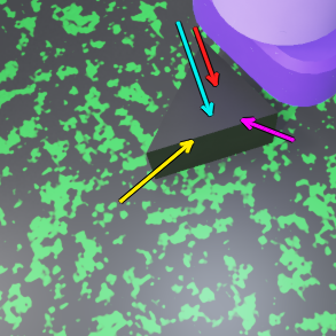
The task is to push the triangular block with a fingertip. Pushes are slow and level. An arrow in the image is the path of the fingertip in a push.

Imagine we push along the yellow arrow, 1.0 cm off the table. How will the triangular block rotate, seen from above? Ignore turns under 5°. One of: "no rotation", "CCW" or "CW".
no rotation
